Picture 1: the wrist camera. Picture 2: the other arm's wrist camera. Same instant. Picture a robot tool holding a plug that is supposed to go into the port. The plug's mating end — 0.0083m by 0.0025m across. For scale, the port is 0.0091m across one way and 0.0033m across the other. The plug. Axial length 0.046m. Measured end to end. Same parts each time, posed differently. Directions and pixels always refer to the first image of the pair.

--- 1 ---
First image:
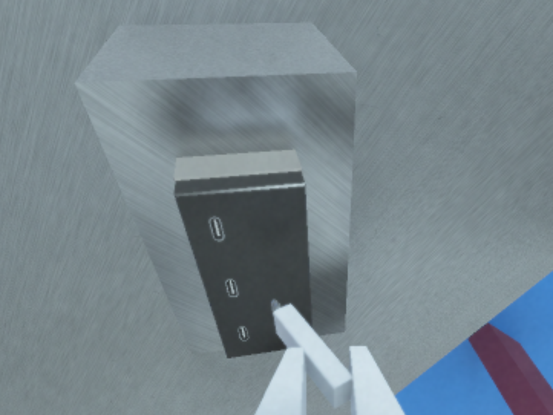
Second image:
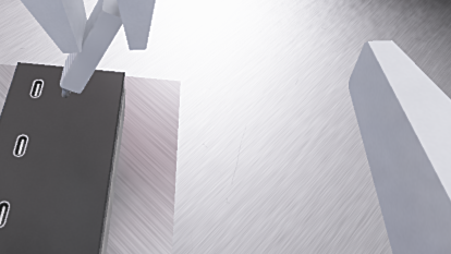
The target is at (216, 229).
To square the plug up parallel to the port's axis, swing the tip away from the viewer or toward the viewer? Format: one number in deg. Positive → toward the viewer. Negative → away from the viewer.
-0.1
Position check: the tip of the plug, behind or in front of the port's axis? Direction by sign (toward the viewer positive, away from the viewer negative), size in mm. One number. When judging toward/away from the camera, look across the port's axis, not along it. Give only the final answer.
-18.7
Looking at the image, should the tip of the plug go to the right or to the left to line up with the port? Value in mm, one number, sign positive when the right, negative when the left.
-18.2
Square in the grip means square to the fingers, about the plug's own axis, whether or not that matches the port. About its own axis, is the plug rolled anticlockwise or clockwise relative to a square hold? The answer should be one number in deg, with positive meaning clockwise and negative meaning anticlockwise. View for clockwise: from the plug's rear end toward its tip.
1.0
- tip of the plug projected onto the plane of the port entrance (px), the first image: (268, 268)
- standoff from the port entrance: 24.8 mm

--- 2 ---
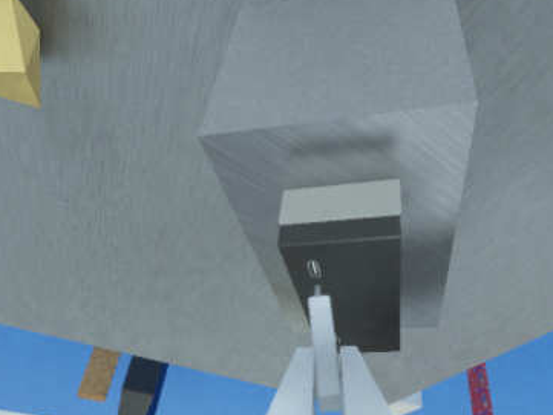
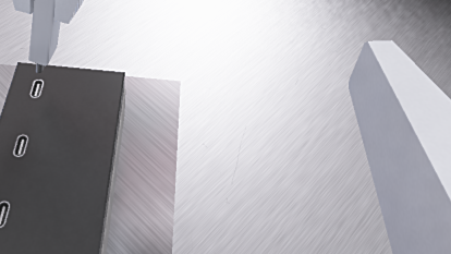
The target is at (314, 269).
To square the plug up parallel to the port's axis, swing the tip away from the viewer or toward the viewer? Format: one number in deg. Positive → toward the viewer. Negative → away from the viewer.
4.0
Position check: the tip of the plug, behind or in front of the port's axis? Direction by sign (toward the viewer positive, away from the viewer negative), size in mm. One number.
1.8
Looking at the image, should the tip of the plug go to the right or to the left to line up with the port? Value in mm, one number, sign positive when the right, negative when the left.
-2.1
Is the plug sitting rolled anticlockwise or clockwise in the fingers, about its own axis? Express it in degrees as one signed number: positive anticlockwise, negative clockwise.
0.5
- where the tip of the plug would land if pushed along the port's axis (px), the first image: (319, 266)
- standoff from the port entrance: 12.1 mm
